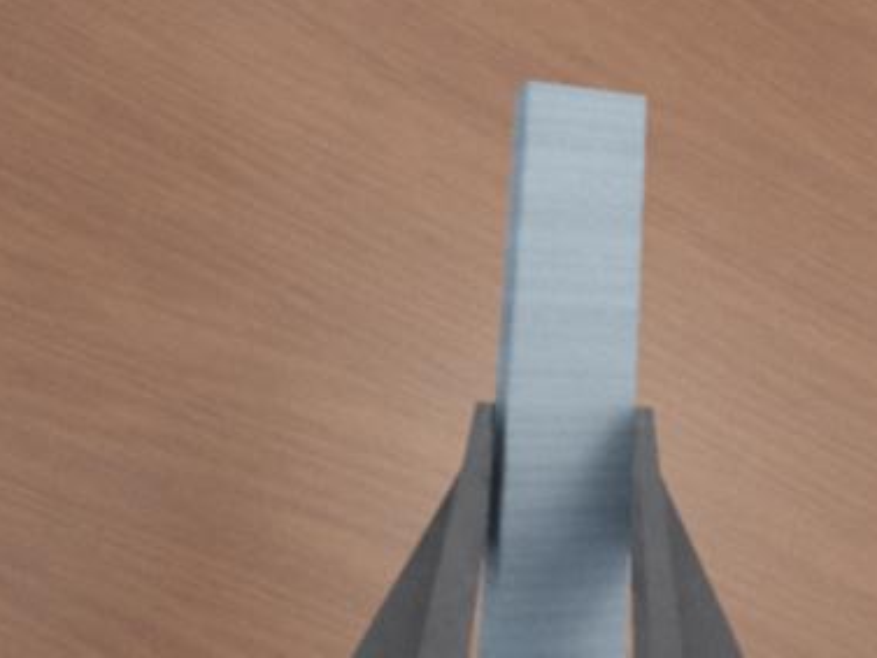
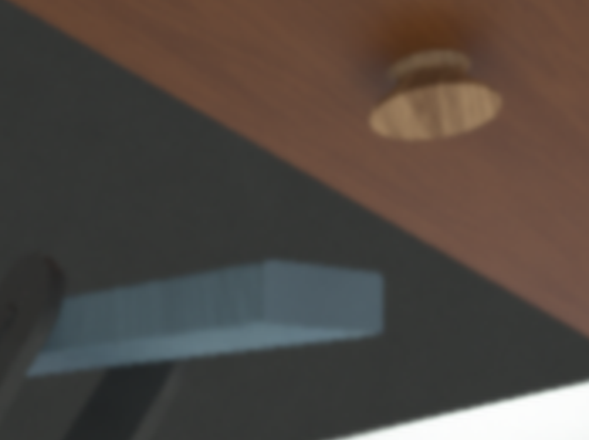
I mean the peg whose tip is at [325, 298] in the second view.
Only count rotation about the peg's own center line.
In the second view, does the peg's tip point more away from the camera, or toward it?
Toward
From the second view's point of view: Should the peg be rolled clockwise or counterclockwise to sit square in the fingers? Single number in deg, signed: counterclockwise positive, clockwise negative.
-19
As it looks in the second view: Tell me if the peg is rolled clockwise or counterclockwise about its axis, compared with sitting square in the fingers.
Counterclockwise
